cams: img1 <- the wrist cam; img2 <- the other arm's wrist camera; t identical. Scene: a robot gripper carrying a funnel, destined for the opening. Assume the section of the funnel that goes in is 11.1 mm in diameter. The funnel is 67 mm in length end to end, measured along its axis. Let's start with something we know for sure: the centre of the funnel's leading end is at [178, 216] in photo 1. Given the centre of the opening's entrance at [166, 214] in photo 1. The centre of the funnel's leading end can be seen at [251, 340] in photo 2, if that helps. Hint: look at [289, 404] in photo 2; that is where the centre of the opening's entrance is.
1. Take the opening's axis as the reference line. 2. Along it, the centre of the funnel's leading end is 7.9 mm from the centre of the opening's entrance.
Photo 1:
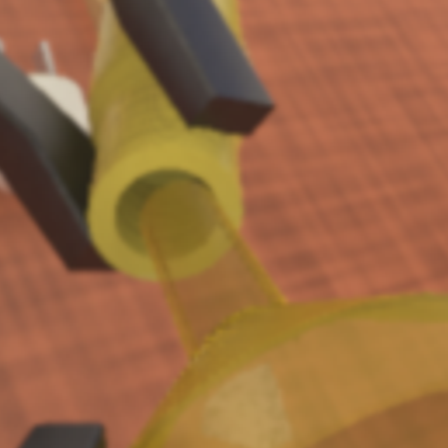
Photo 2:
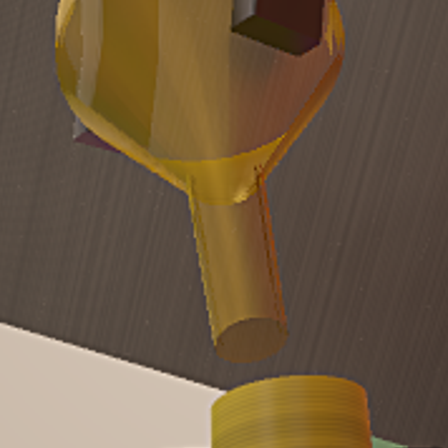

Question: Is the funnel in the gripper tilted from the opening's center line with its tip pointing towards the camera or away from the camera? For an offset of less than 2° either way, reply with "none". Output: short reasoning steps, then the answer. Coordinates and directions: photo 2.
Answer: Tip at [251, 340]
50 mm back along its center line: [210, 86]
If it were straight, that would be at [239, 33]
The difference has a component of 44.5 px away from the camera
At about 4.0 px/mm, that's 44.5 / 4.0 = 11.1 mm
Its back end leans asin(11.1 / 50) = 13° that way, so its tip points towards the camera
Final answer: Towards
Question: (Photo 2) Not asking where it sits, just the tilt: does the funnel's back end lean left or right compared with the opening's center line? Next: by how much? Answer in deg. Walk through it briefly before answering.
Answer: Tip at [251, 340]
50 mm back along its center line: [210, 86]
If it were straight, that would be at [239, 33]
The difference has a component of 33.7 px left
At about 6.36 px/mm, that's 33.7 / 6.36 = 5.3 mm
Its back end leans asin(5.3 / 50) = 6° that way, so its tip points right
Final answer: 6° left
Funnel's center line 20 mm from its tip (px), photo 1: [227, 309]
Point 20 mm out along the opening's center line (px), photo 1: [164, 303]
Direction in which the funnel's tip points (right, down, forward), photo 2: [0.24, 0.61, -0.76]
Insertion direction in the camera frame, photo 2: [0.12, 0.77, -0.62]
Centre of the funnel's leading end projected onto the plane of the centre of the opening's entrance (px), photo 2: [254, 405]
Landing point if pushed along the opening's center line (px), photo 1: [178, 185]
